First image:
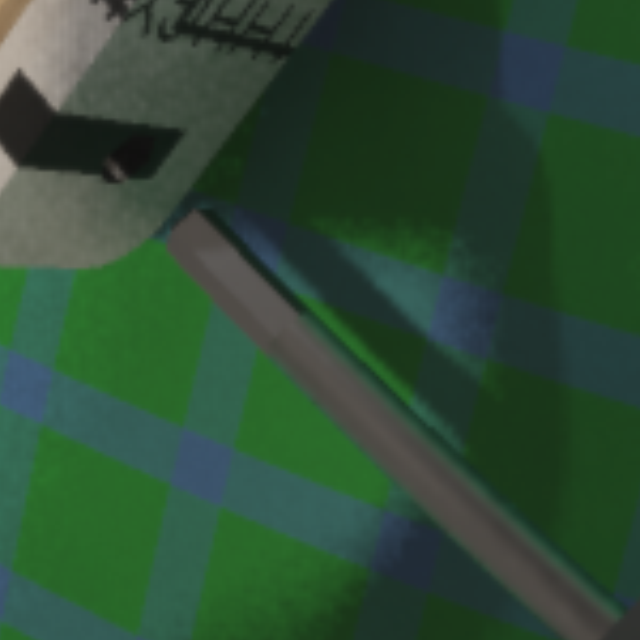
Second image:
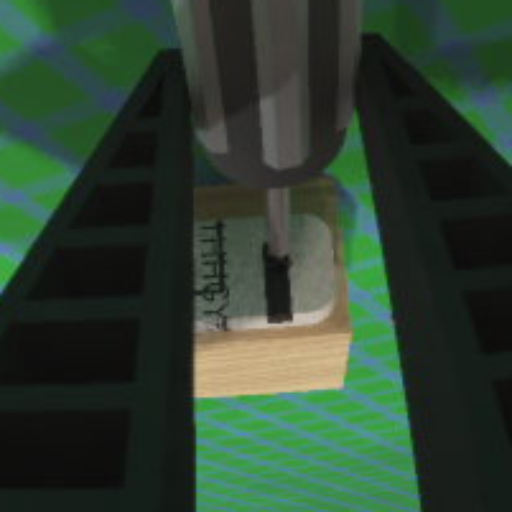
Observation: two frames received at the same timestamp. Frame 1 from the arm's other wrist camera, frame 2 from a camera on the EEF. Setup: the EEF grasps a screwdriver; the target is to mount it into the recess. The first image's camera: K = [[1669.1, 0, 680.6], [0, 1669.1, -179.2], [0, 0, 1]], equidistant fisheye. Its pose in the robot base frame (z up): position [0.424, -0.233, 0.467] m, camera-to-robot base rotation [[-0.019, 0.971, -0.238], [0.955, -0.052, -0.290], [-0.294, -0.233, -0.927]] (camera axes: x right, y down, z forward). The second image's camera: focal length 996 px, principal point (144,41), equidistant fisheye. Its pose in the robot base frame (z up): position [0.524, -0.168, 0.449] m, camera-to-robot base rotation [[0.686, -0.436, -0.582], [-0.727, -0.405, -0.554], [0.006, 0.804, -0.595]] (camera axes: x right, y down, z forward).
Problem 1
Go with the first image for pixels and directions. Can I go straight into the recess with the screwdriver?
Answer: Yes. It's lined up and straight, so push it straight in.
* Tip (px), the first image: (186,227)
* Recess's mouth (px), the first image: (127,159)
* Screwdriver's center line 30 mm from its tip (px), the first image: (526,562)
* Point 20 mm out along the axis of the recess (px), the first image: (327,375)
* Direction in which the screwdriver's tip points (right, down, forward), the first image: [-0.74, -0.58, 0.34]
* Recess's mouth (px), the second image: (279,262)
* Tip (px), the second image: (279,248)
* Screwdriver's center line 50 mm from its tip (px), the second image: (269,81)
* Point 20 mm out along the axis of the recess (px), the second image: (277,213)
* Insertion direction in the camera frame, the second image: [0.13, 0.59, 0.80]
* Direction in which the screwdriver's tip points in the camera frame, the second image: [0.14, 0.62, 0.78]
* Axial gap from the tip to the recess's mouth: 7 mm
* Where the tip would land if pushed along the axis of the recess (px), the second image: (279,263)
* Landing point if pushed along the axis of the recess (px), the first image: (125,158)
